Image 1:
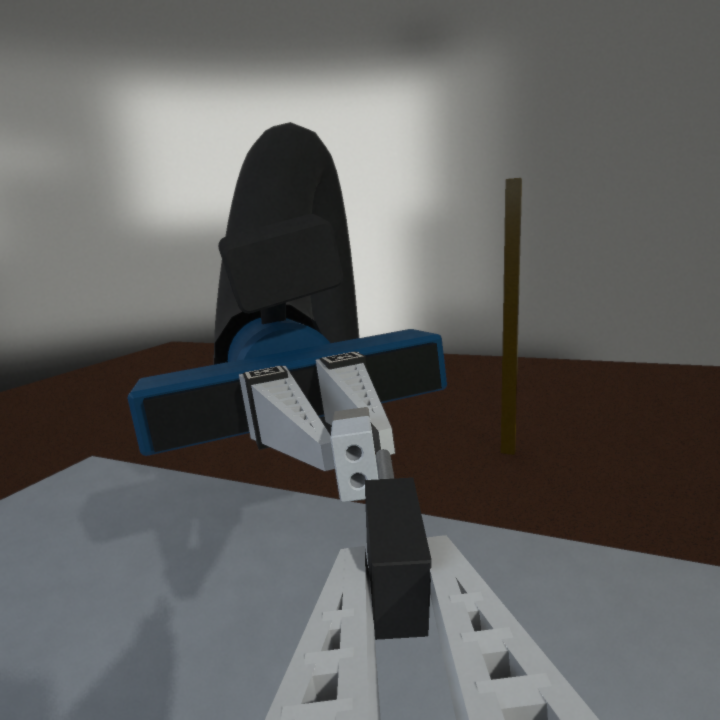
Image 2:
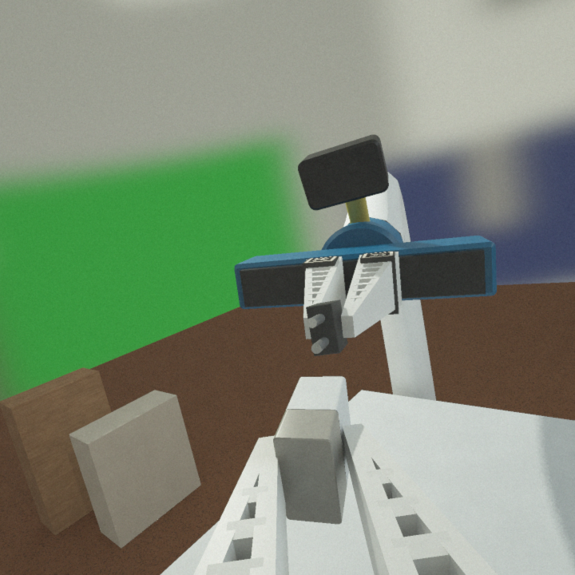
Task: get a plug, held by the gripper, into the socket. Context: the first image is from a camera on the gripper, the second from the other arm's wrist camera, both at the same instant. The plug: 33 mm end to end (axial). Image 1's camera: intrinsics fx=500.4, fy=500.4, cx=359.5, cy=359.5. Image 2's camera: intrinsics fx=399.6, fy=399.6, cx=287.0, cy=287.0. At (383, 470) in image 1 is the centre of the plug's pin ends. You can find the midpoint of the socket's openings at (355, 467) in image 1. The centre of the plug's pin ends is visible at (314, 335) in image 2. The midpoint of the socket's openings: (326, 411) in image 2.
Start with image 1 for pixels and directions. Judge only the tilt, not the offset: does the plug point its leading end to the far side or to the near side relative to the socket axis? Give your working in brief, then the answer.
Leading end at (383, 470)
30 mm back along its center line: (399, 585)
If it were straight, that would be at (395, 546)
The difference has a component of 42.9 px to the far side
At about 5.67 px/mm, that's 42.9 / 5.67 = 7.6 mm
Its back end leans asin(7.6 / 30) = 15° that way, so its leading end points to the near side
=> Near side
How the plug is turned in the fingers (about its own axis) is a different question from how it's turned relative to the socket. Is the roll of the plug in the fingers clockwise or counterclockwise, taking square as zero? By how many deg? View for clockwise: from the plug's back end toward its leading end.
6° clockwise
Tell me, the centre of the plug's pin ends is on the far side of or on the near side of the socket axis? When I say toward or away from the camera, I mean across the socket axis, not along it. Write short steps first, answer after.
Image 1: leading end at (383, 470), socket at (355, 467)
Image 2: leading end at (314, 335), socket at (326, 411)
Let g be the gap along the axis, d the offset away from image 1's camera, and s the offset to the right in image 1
s ≈ 6.4 mm
In image 1 it looks 0.8 mm out along the axis: 0.39 g + 0.92 d - 0.06 s = 0.8
In image 2 it looks 20.1 mm out along the axis: 0.57 g - 0.76 d - 0.31 s = 20.1
Solving: g = 25.8 mm, d = -9.7 mm
=> Near side
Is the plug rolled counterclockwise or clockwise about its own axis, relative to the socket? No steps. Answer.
Clockwise
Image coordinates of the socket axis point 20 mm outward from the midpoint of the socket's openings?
(357, 501)
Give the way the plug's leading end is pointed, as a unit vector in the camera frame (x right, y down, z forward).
[-0.05, -0.42, 0.90]
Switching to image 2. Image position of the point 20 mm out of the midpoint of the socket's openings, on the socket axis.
(337, 372)
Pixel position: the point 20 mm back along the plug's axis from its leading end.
(326, 327)
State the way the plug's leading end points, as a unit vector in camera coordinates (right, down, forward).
[-0.28, 0.03, -0.96]
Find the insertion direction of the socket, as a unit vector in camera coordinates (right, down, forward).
[-0.24, 0.28, -0.93]
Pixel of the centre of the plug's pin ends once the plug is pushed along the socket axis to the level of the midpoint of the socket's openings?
(294, 377)
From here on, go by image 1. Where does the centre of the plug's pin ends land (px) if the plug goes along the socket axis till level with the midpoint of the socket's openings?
(376, 431)
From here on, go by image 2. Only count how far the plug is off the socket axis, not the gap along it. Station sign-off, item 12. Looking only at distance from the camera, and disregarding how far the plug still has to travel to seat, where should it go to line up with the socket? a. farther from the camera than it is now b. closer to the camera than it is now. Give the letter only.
a
